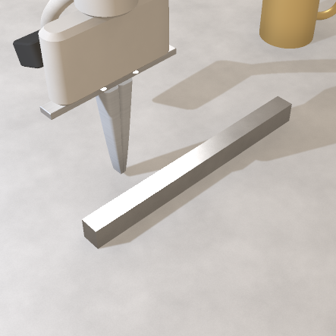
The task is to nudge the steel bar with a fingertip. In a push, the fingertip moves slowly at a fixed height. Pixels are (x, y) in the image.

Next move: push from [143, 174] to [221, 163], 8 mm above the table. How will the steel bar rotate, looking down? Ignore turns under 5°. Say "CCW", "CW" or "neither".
neither
